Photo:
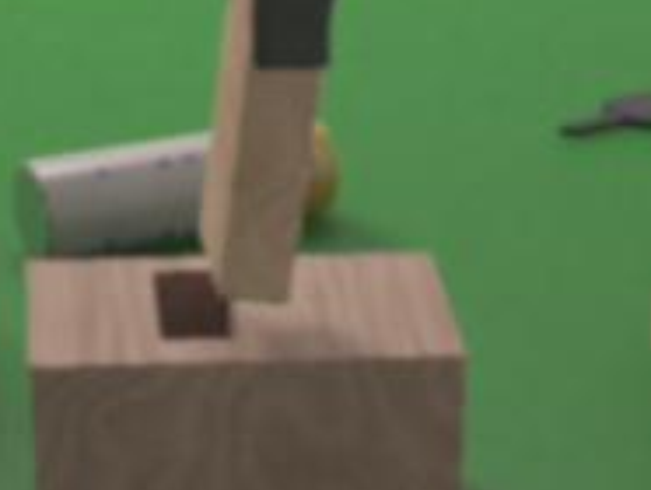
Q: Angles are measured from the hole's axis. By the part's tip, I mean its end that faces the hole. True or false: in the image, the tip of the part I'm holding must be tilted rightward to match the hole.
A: True

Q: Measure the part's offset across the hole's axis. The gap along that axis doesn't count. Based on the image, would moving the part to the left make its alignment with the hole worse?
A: No

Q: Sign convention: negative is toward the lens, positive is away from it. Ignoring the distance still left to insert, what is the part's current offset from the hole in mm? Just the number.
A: -9.9

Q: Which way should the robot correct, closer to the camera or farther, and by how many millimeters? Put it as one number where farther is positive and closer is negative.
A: +9.9 mm
